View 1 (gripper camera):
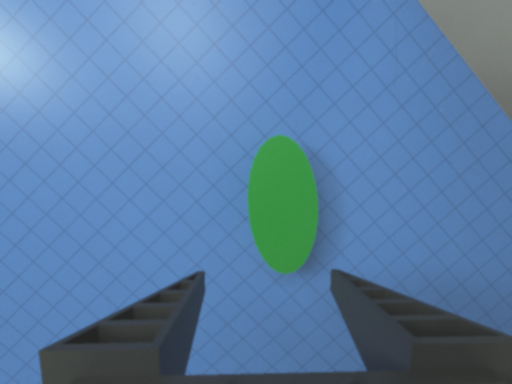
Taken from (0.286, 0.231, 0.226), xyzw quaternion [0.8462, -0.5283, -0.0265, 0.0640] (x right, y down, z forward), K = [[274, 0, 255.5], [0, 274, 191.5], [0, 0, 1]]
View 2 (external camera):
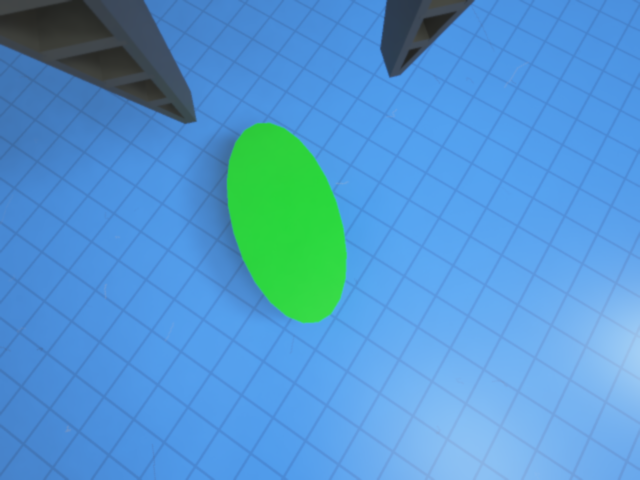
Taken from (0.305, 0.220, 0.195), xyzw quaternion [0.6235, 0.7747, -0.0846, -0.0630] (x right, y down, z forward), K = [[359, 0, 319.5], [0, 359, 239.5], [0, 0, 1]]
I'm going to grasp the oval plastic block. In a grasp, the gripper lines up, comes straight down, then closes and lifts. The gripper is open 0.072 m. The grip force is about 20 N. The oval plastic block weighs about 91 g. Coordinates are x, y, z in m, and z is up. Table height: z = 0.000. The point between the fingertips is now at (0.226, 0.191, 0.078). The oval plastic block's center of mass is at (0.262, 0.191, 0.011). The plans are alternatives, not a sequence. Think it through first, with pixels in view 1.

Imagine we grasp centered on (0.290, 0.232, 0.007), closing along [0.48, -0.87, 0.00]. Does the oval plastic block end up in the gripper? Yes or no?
Open fingertips: (205, 152) and (296, 147)
Their height above the table: 0.007 m
Way in: a finger hits the oval plastic block at (299, 155).
Answer: No

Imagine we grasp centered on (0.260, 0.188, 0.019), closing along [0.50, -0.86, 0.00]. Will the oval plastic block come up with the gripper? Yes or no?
Open fingertips: (238, 213) and (331, 206)
Their height above the table: 0.019 m
Way in: clear.
The fingers overlap it by 0.004 m from their tips.
Width at the pads: 0.053 m
Once gripped, the pads press on it head-on.
Weight: about 91 g
Center of mass: (281, 204), 0.004 m horizontally from the middle of where it's gripped
The pads can hold that.
Answer: Yes

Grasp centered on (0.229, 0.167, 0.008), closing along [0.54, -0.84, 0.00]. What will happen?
Open fingertips: (246, 256) and (332, 245)
Their height above the table: 0.008 m
Way in: clear.
The fingers overlap it by 0.014 m from their tips.
Width at the pads: 0.041 m
Once gripped, the pads press on it about 20° from head-on.
Weight: about 91 g
Center of mass: (281, 204), 0.040 m horizontally from the middle of where it's gripped
The pads can hold that.
Answer: It's held firmly, and lifts cleanly.

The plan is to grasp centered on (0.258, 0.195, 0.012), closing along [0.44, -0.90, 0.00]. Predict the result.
Open fingertips: (230, 207) and (320, 207)
Their height above the table: 0.012 m
Way in: clear.
The fingers overlap it by 0.010 m from their tips.
Width at the pads: 0.053 m
Once gripped, the pads press on it head-on.
Weight: about 91 g
Center of mass: (281, 204), 0.002 m horizontally from the middle of where it's gripped
The pads can hold that.
Answer: It's held firmly, and lifts cleanly.

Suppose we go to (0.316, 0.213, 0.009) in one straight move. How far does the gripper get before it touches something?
Path of the gripper's tip: (268, 280) to (288, 129)
Height above the table: 0.078 m to 0.009 m
Nothing is in the way.
Answer: All the way

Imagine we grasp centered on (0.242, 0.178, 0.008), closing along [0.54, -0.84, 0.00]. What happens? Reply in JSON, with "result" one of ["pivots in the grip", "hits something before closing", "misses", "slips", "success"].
Open fingertips: (240, 237) and (327, 226)
Their height above the table: 0.008 m
Way in: clear.
The fingers overlap it by 0.015 m from their tips.
Width at the pads: 0.050 m
Once gripped, the pads press on it about 10° from head-on.
Weight: about 91 g
Center of mass: (281, 204), 0.024 m horizontally from the middle of where it's gripped
The pads can hold that.
Answer: {"result": "success"}
